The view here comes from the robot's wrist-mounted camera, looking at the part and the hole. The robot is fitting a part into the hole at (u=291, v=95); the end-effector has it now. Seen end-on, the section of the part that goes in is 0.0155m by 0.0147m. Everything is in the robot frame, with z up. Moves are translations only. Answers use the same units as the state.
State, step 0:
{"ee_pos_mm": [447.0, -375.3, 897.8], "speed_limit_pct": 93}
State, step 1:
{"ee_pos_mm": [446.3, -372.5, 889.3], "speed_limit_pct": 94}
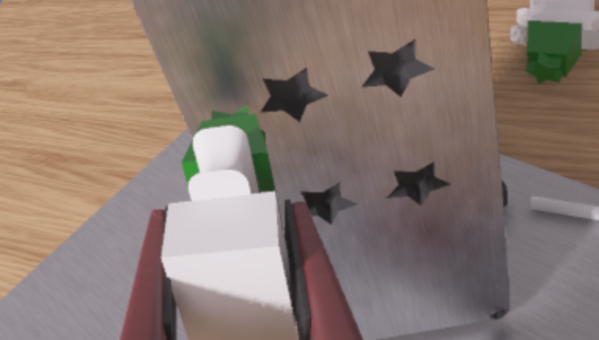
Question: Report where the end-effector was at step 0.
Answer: [447.0, -375.3, 897.8]

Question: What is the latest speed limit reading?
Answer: 94%

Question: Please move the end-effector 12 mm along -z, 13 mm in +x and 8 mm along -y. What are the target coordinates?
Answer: [459.3, -380.5, 877.3]
